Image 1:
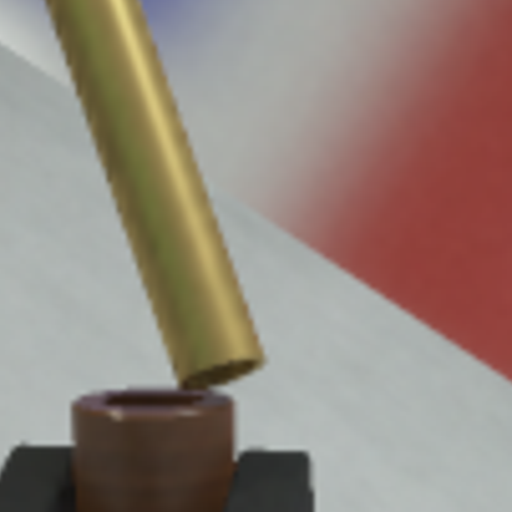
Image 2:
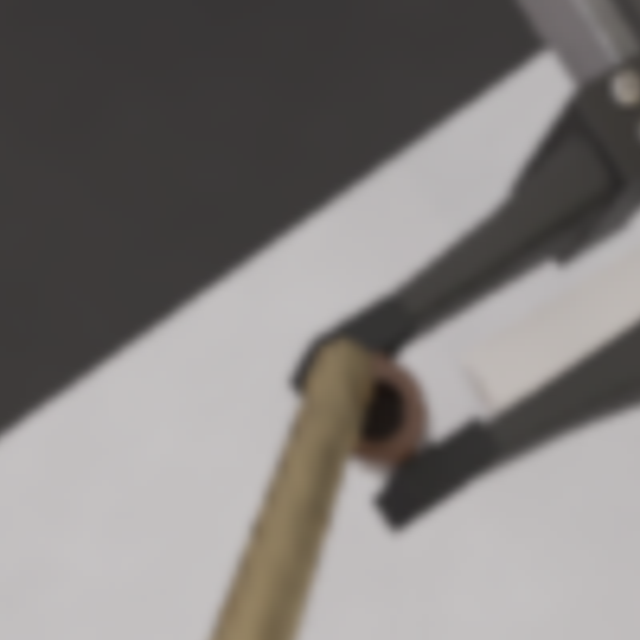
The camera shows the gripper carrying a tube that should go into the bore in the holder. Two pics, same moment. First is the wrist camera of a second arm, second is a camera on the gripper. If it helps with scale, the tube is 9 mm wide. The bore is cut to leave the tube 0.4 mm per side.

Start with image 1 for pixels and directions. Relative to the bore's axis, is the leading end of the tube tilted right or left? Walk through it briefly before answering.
Leading end at [223, 374]
30 mm back along its center line: [126, 99]
If it were straight, that would be at [213, 55]
The difference has a component of 89.4 px left
At about 10.58 px/mm, that's 89.4 / 10.58 = 8.4 mm
Its tail end leans asin(8.4 / 30) = 16° that way, so its leading end points right
Final answer: Right

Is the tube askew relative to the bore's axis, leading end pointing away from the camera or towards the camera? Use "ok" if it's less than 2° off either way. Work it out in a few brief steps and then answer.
If it were straight, the tube would be seen about 82° from end-on
It's seen about 104° from end-on
Its tail end leans 104 - 82 = 22° away from the camera, so its leading end points towards the camera
Final answer: Towards
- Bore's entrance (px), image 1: [153, 399]
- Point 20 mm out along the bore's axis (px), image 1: [144, 192]
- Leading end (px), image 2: [344, 370]
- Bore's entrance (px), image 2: [375, 409]
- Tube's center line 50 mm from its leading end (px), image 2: [298, 508]
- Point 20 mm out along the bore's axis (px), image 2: [365, 389]
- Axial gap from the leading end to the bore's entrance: 2.6 mm
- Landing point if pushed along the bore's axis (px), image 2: [345, 373]
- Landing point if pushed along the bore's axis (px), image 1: [223, 400]
